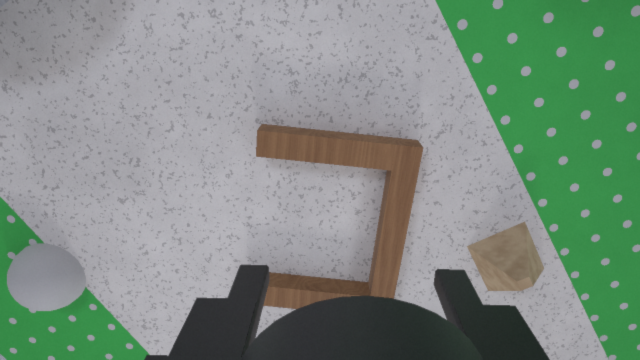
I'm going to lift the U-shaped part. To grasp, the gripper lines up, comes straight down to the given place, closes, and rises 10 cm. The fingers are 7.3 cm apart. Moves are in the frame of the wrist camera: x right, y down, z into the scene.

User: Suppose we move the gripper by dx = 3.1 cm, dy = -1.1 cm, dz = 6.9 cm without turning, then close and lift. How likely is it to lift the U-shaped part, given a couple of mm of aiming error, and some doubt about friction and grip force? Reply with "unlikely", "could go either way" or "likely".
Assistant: could go either way

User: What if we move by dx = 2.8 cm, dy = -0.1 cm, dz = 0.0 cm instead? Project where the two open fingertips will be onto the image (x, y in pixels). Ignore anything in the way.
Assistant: (332, 270) and (496, 274)

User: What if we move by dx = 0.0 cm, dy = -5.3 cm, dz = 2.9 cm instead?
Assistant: (276, 157) and (418, 159)
